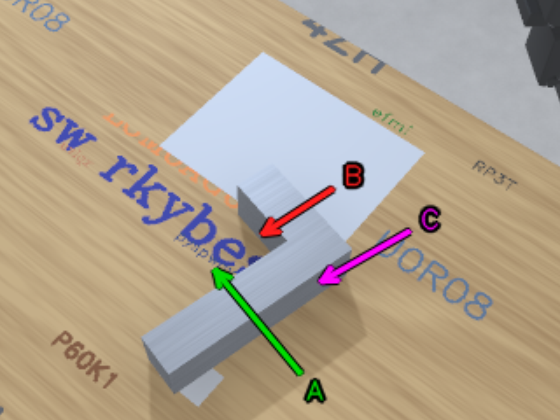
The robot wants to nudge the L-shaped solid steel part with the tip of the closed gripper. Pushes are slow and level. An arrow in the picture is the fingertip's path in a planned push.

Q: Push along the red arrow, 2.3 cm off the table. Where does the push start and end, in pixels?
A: From (331, 189) to (263, 233)

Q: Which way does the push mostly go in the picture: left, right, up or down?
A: left

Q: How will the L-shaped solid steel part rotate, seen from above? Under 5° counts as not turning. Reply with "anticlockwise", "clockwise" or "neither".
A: anticlockwise
